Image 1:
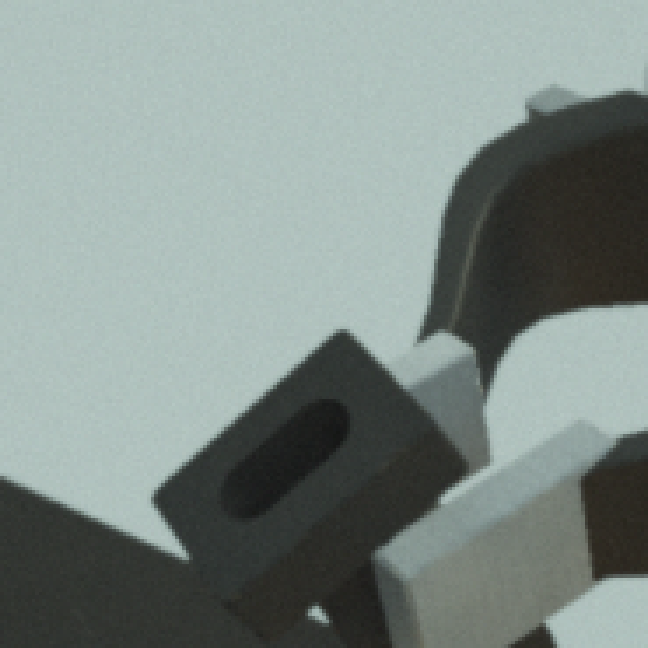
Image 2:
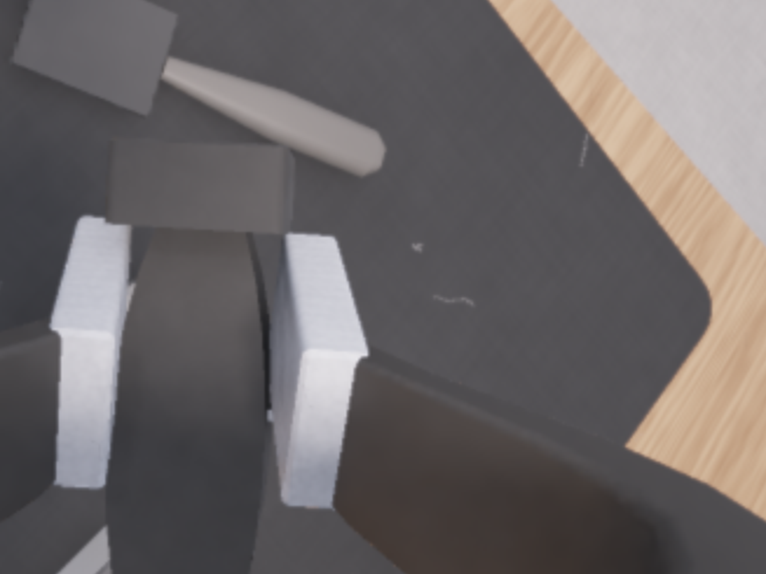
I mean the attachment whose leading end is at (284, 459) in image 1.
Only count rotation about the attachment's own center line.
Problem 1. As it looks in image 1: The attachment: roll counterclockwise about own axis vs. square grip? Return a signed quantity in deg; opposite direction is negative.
-8
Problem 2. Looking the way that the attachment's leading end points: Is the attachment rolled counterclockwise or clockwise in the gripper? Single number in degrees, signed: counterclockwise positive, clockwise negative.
8
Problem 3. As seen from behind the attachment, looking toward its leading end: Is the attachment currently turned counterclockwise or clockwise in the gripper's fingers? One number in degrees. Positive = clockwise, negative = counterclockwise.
-8
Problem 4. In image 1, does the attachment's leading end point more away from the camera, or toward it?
Toward
